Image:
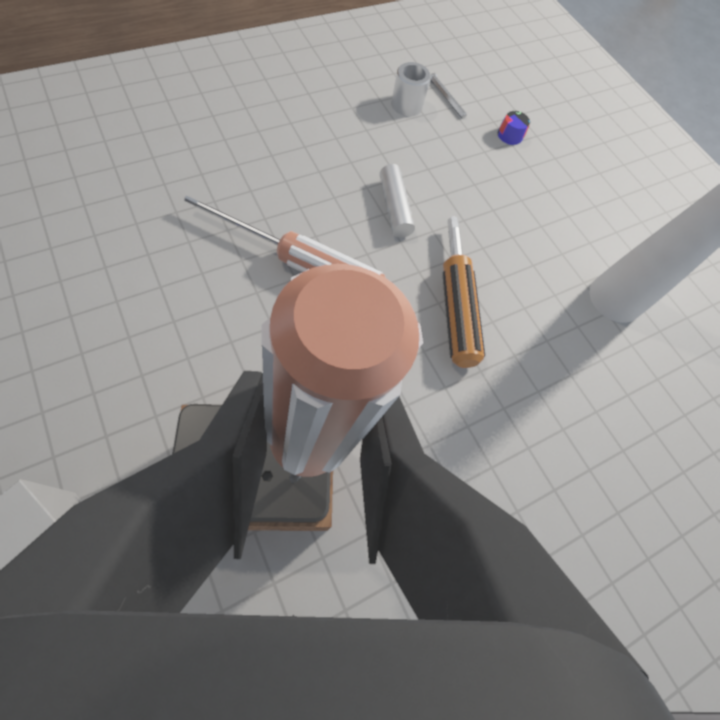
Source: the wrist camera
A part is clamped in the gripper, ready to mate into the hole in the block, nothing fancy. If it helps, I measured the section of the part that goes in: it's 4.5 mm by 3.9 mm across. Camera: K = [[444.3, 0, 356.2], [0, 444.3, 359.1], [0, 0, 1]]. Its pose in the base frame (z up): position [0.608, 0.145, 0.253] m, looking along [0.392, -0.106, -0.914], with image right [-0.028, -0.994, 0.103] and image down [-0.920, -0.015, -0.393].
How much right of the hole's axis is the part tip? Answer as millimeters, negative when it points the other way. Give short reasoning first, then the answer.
Leading end at (294, 478), hole at (266, 476)
Gap along the axis ≈ 1.9 mm
Pushed straight in, it lands at (294, 478)
Its miss has a component of 27.6 px right
Scale that way ≈ 2.35 px/mm
Offset = 27.6 / 2.35 = 11.7 mm
So: 11.7
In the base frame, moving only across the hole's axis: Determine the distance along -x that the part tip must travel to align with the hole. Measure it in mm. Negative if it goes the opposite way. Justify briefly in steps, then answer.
Move right ≈ -11.7 mm, along [-0.03, -1.00, 0.00]
Move down in the image ≈ -0.9 mm, along [-1.00, 0.03, 0.00]
x: -11.7 × -0.03 + -0.9 × -1.0 = 1.3 mm
So: -1.3
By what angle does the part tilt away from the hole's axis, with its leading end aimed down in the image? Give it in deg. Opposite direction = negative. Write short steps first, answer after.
Leading end at (294, 478)
50 mm back along its center line: (301, 456)
If it were straight, that would be at (290, 455)
The difference has a component of 0.9 px down in the image
At about 3.1 px/mm, that's 0.9 / 3.1 = 0.3 mm
Its upper end leans asin(0.3 / 50) = 0° that way
So: 0
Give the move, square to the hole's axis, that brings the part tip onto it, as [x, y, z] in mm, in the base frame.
[1.3, 11.7, 0.0]
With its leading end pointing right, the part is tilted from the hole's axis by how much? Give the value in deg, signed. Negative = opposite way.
-4
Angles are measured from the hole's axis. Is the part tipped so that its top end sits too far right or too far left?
right
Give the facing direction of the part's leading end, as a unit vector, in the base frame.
[0.01, 0.07, -1.00]
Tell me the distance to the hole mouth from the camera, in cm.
20.1 cm
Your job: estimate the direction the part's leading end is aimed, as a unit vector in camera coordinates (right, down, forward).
[-0.18, 0.38, 0.91]
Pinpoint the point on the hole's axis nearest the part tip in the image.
(266, 475)
